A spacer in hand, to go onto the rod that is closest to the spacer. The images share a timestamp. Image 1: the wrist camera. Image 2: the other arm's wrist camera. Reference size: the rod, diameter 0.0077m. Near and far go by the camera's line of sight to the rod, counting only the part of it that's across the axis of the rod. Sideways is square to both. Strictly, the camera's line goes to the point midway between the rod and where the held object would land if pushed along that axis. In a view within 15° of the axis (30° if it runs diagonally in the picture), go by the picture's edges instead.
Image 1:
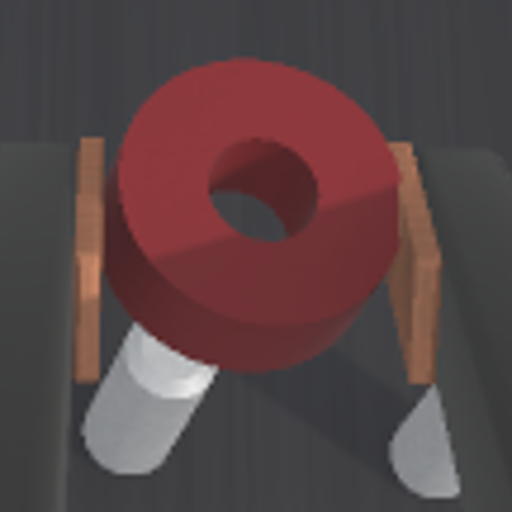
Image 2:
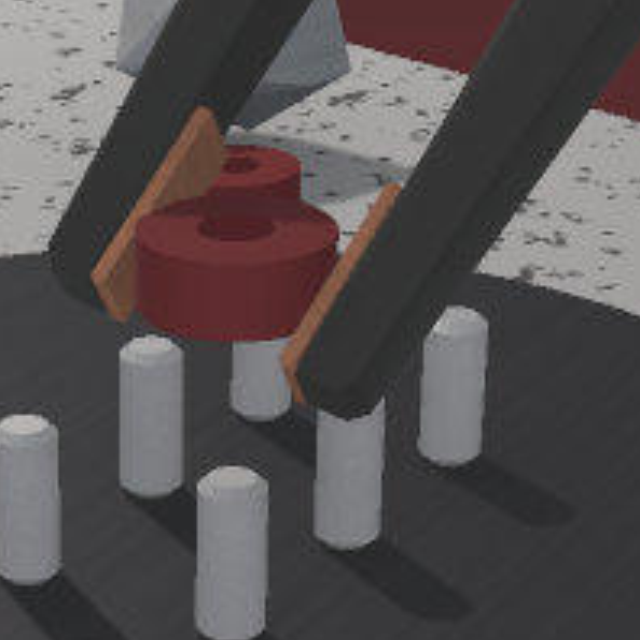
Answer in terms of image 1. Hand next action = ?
It's lined up and straight, so slide it straight on.
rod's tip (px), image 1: (174, 348)
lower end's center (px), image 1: (234, 240)
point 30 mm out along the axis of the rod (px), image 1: (269, 180)
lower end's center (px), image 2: (234, 305)
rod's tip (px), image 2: (232, 477)
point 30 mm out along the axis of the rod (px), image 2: (236, 213)
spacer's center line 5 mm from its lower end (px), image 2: (235, 260)
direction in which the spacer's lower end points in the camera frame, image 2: [0.03, 0.88, 0.48]
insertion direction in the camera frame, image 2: [0.03, 0.88, 0.48]
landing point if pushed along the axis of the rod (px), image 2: (232, 477)
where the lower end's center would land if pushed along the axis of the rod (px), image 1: (174, 347)
